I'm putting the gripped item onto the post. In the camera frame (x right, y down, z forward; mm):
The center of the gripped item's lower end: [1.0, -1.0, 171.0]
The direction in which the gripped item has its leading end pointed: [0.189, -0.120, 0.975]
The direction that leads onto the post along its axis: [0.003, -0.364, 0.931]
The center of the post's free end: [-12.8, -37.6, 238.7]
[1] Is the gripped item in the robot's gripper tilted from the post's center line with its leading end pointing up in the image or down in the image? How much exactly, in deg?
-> Down, 14 degrees
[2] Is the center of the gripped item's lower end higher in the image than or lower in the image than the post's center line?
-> Lower
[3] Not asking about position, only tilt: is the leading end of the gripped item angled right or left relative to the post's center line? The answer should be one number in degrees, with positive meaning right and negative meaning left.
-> +11
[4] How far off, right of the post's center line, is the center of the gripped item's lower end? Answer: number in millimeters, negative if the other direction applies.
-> +14.0
